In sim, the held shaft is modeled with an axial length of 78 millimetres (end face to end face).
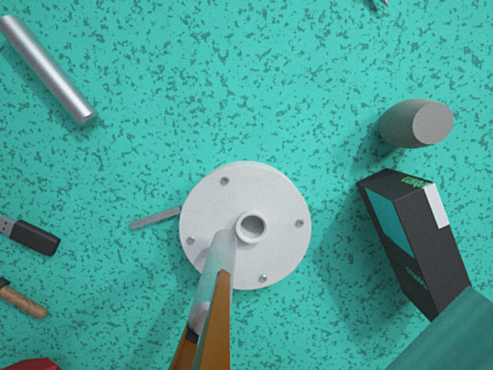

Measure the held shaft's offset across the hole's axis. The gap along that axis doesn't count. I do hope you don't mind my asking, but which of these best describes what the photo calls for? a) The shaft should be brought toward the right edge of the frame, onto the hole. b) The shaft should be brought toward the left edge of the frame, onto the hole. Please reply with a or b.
a
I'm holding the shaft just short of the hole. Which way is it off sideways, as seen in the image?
Left.
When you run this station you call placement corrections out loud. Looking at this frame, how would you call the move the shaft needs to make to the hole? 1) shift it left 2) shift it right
2
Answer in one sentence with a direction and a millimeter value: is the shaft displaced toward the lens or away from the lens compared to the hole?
It is displaced 6.2 mm away from the lens.
